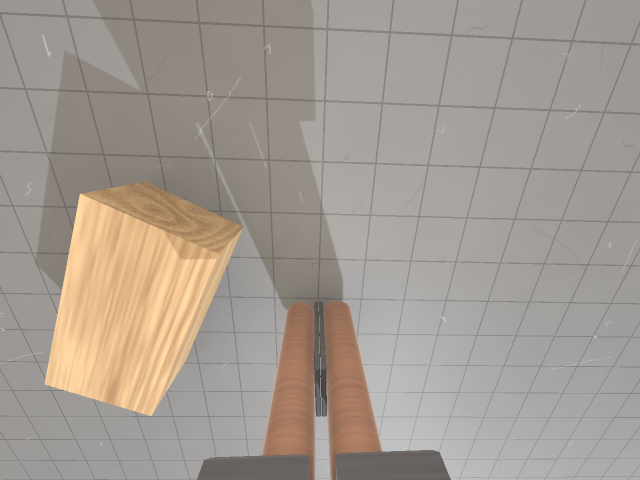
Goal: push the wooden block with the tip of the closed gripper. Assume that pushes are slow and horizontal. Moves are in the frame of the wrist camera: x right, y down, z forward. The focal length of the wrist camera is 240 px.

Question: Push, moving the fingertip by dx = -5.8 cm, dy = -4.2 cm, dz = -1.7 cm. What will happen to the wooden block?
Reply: It slides, and turns counterclockwise by about 35° (seen from above).

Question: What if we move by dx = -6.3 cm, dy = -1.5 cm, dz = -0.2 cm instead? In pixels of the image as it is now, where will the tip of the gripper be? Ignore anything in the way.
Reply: (189, 293)
